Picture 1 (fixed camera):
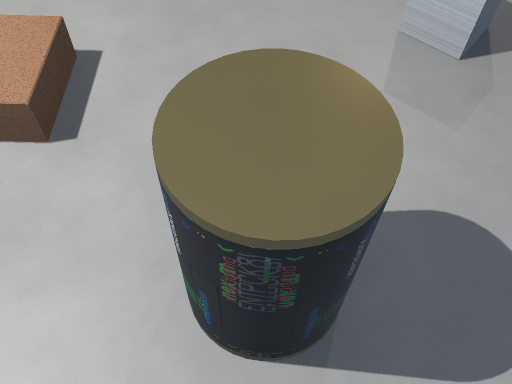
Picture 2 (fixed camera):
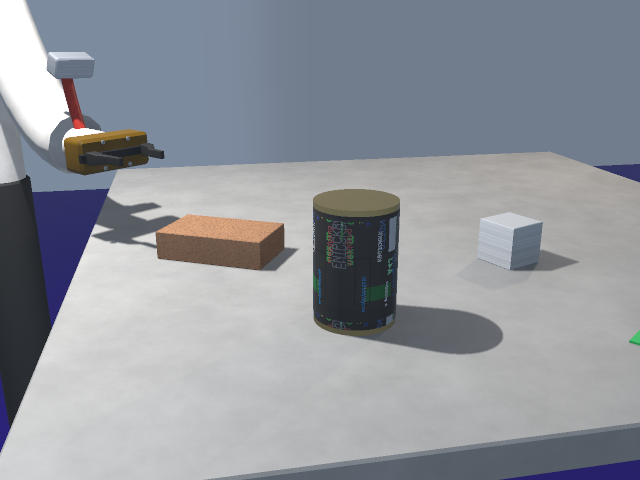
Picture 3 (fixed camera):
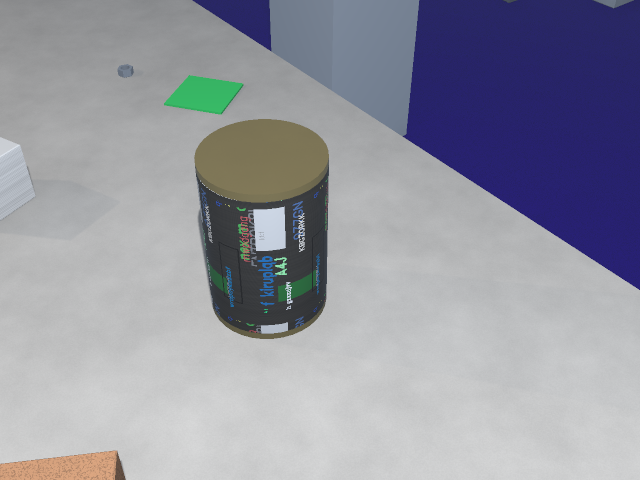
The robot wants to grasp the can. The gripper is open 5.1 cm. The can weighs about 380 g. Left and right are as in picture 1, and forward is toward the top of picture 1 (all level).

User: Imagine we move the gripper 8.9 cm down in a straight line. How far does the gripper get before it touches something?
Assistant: About 8.3 cm
